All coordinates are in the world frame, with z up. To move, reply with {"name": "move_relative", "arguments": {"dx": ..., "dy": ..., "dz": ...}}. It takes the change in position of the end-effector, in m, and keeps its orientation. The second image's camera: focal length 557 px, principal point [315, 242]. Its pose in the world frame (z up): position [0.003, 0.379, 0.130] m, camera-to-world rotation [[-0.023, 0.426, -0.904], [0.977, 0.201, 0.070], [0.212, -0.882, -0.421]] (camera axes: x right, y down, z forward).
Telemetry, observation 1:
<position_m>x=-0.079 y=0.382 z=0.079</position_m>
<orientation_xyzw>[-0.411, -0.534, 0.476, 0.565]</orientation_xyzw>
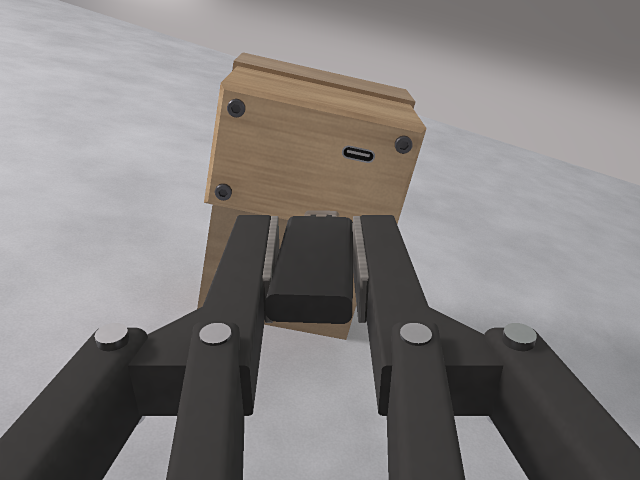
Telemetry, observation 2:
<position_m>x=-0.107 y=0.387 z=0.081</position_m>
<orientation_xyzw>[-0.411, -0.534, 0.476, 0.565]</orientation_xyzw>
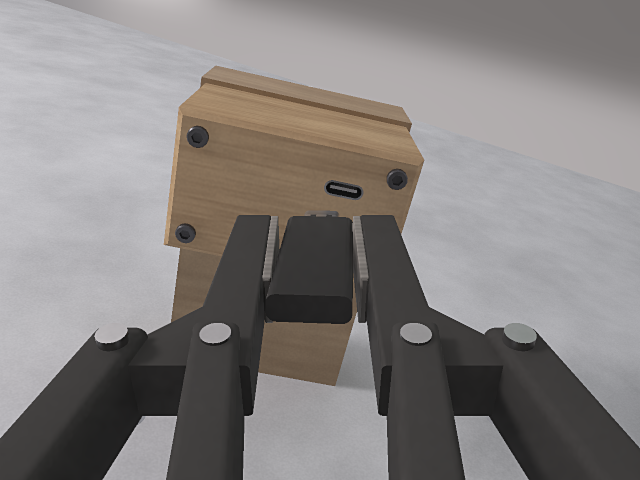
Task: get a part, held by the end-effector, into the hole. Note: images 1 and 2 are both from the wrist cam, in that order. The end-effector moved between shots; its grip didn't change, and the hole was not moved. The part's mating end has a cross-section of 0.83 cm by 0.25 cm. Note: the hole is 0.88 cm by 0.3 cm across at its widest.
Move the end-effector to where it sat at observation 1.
{"name": "move_relative", "arguments": {"dx": 0.028, "dy": -0.005, "dz": -0.002}}

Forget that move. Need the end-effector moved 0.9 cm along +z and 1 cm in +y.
{"name": "move_relative", "arguments": {"dx": 0.000, "dy": 0.010, "dz": 0.009}}
